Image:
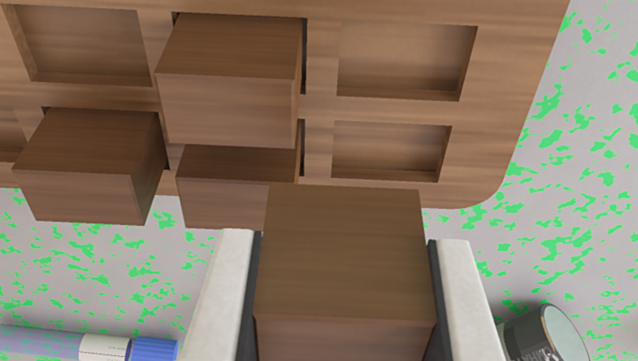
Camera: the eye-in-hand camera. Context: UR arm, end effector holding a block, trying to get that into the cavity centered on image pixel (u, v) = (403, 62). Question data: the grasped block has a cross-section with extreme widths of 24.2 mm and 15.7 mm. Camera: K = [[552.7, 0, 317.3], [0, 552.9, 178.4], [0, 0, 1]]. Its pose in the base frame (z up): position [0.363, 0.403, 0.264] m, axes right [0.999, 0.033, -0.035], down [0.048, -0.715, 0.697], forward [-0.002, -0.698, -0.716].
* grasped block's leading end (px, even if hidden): (341, 215)
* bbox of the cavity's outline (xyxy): [336, 19, 478, 101]
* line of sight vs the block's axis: 48 deg
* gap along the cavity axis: 34.7 mm
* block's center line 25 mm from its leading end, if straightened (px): (340, 348)
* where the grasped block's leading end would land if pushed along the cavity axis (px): (341, 96)
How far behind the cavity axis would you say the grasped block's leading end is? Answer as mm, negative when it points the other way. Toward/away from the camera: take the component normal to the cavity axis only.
+7.3
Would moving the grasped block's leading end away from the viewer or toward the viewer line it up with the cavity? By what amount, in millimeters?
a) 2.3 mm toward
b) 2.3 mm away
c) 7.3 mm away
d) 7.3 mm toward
d
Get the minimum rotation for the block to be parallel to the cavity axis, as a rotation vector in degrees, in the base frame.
[0, 0, 0]
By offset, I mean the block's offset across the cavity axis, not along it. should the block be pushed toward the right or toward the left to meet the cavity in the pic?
toward the right
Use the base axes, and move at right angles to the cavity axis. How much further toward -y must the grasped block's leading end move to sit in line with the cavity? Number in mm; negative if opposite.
-9.2
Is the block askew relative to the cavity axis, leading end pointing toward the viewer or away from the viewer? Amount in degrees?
0 deg
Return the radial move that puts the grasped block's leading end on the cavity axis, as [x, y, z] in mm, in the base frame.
[12.1, 9.2, 0.0]
